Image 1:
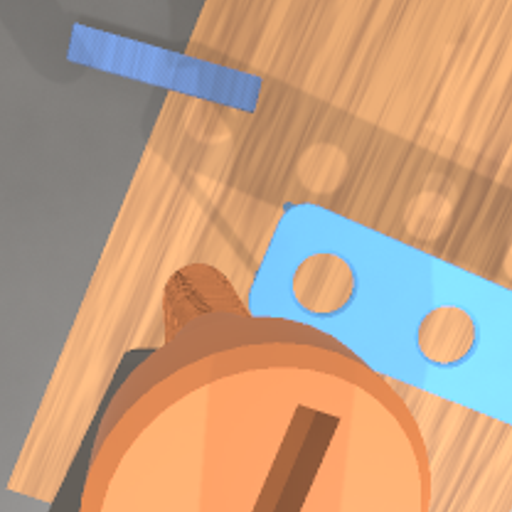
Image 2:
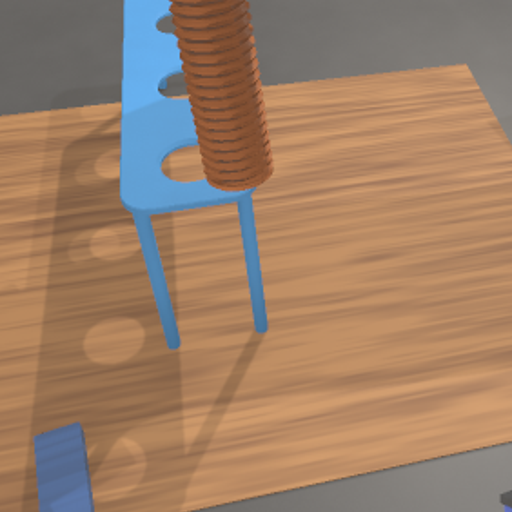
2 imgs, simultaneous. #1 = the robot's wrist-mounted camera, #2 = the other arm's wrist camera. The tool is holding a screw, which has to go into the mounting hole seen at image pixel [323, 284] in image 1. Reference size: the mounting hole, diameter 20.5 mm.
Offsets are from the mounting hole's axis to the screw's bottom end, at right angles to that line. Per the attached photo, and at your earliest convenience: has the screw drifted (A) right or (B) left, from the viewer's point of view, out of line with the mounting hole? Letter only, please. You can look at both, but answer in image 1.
B
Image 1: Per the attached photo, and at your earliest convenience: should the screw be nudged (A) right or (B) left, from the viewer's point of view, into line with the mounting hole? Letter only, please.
A
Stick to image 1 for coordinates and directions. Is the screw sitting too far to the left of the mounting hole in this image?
Yes
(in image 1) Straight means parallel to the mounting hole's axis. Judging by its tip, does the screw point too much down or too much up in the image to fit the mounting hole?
up
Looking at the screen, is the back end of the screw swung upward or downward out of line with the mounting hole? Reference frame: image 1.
downward
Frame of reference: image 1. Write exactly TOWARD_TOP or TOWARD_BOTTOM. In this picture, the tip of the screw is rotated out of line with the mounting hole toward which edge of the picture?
TOWARD_TOP
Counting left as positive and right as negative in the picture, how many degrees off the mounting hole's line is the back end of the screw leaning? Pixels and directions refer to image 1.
-9°
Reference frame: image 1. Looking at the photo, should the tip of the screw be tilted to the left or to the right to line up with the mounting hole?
To the right.
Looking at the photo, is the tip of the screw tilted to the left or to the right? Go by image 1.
To the left.
